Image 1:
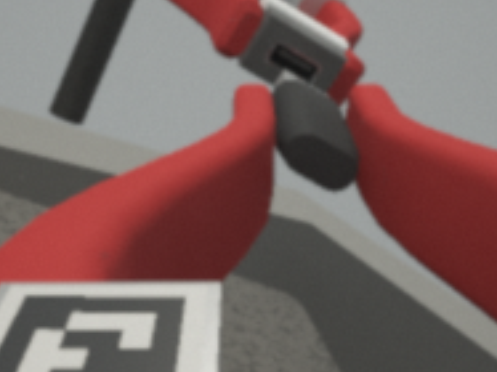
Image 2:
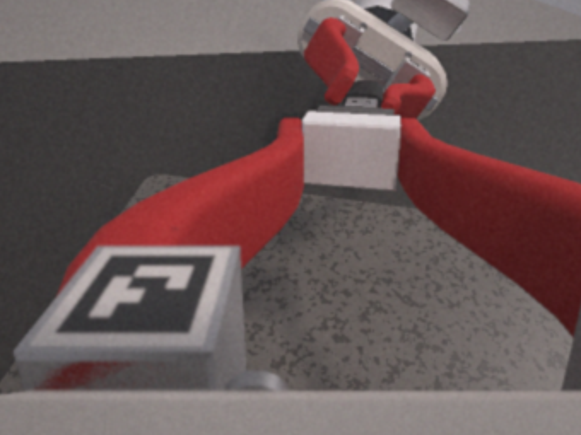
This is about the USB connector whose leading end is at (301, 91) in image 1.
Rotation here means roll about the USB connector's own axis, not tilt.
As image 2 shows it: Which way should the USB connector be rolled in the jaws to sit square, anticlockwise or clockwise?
clockwise
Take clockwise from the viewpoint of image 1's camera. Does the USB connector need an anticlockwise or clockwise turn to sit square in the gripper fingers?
anticlockwise
